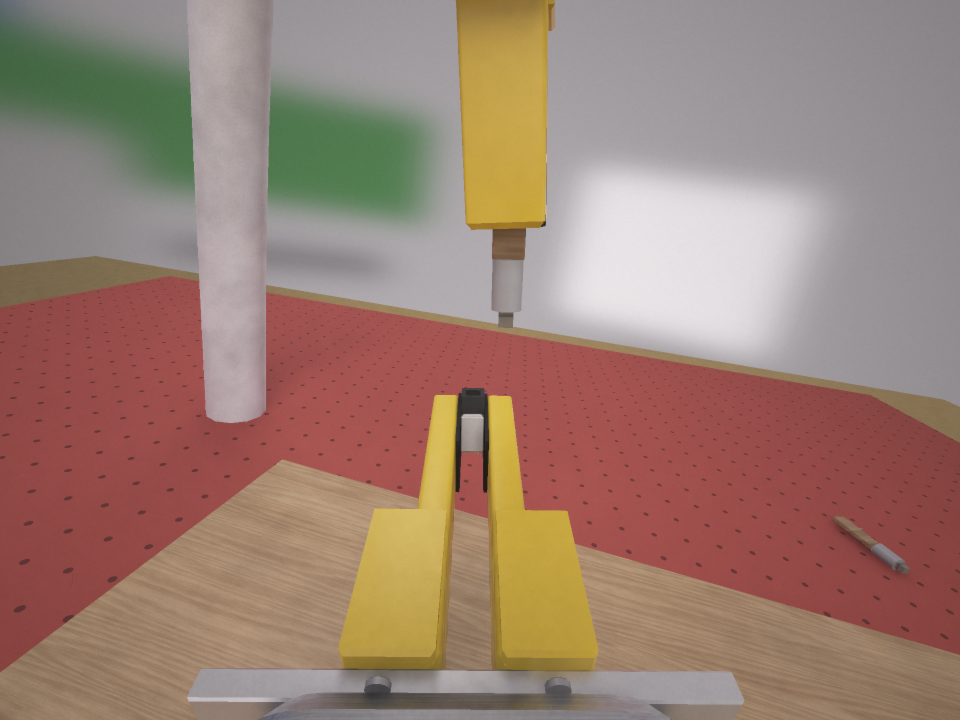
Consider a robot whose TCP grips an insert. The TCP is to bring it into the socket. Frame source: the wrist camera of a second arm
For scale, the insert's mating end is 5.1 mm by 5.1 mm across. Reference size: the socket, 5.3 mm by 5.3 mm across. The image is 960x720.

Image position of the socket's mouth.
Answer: [473, 392]

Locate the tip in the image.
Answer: [505, 326]

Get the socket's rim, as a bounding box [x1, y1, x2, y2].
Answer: [465, 389, 480, 395]

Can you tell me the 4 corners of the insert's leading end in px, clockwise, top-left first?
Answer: [498, 324], [512, 324], [512, 328], [498, 327]

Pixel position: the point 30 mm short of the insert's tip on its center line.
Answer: [509, 236]

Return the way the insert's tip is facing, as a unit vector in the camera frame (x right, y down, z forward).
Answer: [-0.02, 0.95, 0.32]

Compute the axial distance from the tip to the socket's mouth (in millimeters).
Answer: 26.4 mm

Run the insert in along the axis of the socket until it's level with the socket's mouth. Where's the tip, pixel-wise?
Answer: [502, 396]

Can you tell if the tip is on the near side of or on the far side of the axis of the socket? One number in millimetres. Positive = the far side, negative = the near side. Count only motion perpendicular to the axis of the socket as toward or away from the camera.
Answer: -2.8

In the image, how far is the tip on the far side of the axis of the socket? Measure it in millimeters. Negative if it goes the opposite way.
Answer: -2.8

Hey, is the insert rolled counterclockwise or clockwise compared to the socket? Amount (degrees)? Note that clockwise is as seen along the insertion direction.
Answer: Can't tell exactly from this view: probably between 28 deg clockwise and 4 deg counterclockwise. I'd look again from closer, or from another side.

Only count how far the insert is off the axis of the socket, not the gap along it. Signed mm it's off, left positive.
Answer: -11.1 mm

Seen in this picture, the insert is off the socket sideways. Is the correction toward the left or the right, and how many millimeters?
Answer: Toward the left, 11.1 mm

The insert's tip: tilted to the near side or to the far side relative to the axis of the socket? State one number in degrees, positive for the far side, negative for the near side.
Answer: 0

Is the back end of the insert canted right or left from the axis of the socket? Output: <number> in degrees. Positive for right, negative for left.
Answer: 0

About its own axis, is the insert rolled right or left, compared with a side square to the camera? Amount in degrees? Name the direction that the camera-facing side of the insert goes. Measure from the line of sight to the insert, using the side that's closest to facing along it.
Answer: Hard to tell from this view: somewhere between 9 deg left and 23 deg right. A closer look or another angle would help.

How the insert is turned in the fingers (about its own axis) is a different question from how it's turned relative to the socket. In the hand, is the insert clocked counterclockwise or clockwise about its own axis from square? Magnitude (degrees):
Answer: Hard to tell from this view: somewhere between 24 deg clockwise and 9 deg counterclockwise. I'd look again from closer, or from another side.

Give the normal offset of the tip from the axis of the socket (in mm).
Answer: 11.4 mm
